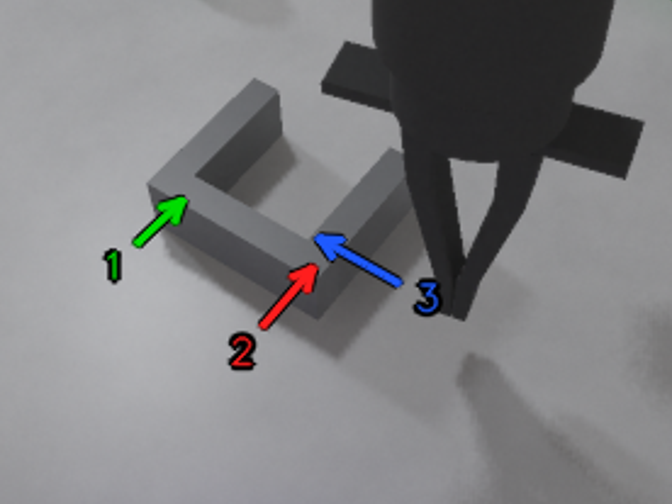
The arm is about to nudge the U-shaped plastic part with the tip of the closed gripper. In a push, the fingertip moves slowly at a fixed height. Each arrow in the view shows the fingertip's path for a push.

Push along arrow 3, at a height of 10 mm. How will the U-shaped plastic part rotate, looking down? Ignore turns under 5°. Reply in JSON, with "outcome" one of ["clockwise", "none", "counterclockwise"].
{"outcome": "none"}
